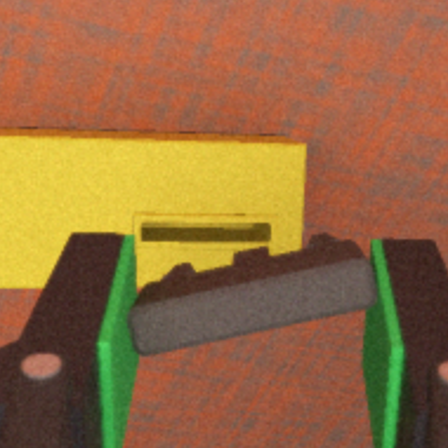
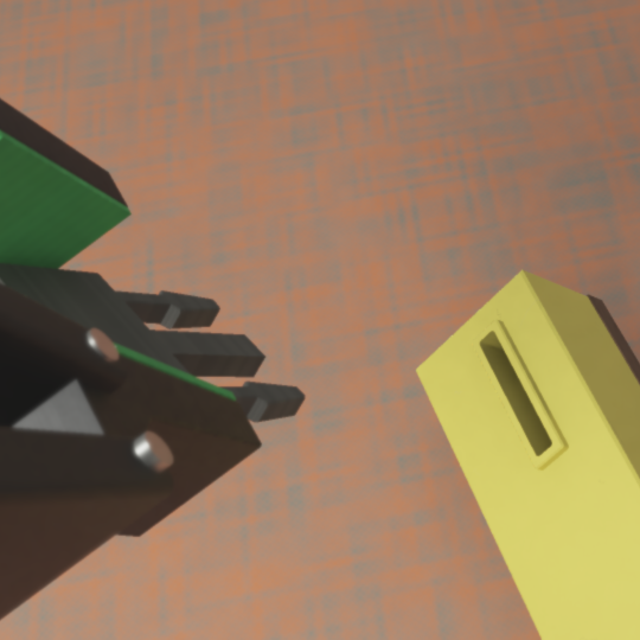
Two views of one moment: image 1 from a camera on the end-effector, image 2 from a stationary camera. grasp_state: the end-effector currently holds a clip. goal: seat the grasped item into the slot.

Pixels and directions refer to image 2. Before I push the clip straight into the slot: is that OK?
No. Tilt the clip's rear end 9° toward the top of the picture and 7° to the far side, pivoting on its leading end. Twist it 15° clockwise, as seen from its rear end. Shift the clip 6.2 mm toward the top of the picture and 2.7 mm to the near side. Then push it straight in.
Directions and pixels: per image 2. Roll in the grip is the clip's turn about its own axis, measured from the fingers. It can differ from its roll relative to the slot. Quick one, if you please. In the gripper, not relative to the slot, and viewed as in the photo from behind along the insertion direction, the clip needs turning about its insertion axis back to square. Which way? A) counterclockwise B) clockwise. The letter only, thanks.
B
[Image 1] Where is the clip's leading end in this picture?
[253, 260]
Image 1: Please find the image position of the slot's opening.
[206, 232]
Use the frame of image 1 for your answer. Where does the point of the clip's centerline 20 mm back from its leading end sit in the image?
[252, 279]
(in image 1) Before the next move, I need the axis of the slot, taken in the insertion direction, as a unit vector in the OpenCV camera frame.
[-0.22, -0.14, 0.97]
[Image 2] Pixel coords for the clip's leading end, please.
[251, 355]
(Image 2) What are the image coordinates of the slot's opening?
[514, 391]
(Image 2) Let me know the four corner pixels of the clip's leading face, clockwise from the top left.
[211, 297], [306, 396], [293, 417], [199, 317]
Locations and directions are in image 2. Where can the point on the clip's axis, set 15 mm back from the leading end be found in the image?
[185, 353]
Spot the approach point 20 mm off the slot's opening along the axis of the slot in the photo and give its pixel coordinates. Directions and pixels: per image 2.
[456, 375]
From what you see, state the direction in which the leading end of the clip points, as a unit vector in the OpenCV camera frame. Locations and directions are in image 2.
[0.49, 0.07, 0.87]
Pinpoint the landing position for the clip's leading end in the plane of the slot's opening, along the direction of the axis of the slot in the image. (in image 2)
[498, 416]
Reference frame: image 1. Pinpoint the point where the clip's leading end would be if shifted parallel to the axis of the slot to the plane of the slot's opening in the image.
[199, 206]
